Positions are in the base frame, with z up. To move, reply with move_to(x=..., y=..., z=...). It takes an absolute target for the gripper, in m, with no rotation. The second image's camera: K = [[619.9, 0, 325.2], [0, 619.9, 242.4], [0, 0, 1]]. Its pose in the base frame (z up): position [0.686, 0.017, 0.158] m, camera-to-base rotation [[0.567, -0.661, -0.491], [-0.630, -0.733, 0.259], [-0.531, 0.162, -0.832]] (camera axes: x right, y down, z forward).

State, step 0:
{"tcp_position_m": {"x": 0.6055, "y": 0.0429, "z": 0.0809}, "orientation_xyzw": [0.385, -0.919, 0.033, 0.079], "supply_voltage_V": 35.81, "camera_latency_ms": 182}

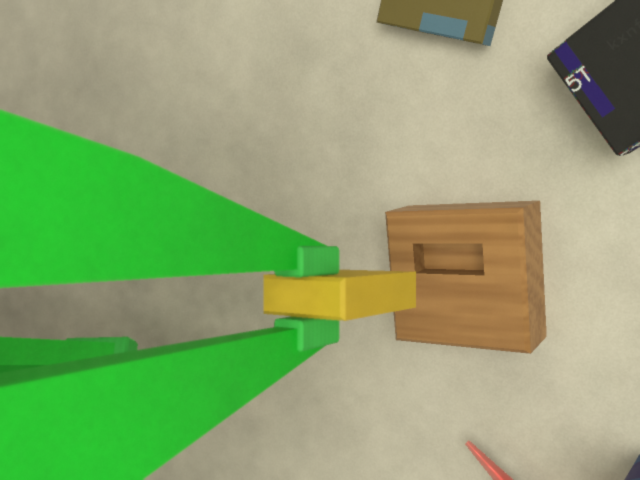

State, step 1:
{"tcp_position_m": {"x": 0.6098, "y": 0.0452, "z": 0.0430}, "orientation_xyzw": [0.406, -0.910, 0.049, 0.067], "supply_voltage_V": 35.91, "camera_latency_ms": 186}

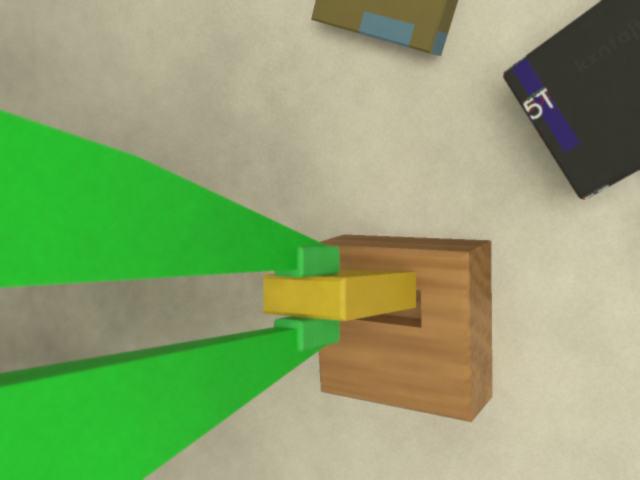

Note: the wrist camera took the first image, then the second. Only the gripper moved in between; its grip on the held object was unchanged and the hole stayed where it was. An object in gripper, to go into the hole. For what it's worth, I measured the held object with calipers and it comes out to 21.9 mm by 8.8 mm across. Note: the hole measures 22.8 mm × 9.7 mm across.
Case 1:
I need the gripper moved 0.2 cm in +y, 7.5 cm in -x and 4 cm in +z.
move_to(x=0.5348, y=0.0472, z=0.0830)
